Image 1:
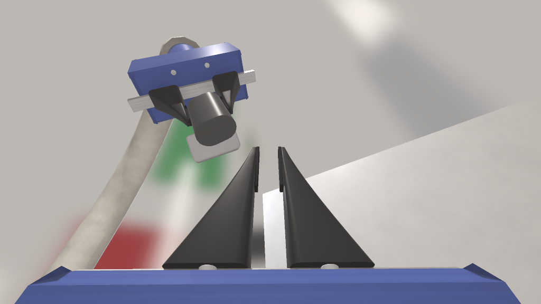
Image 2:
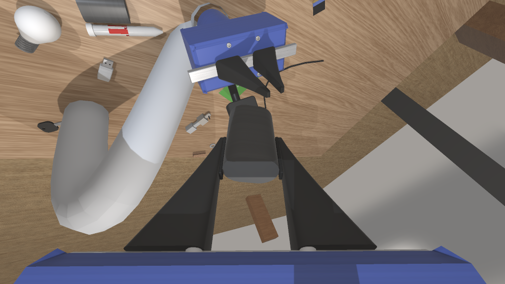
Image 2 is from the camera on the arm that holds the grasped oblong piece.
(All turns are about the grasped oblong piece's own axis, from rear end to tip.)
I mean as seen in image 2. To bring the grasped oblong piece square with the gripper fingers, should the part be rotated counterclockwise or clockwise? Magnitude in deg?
counterclockwise, 9°

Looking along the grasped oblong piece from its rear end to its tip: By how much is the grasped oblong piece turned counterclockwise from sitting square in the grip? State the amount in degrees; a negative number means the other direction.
-9

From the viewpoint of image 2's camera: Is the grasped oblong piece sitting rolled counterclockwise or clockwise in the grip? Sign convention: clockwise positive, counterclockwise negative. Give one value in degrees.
9
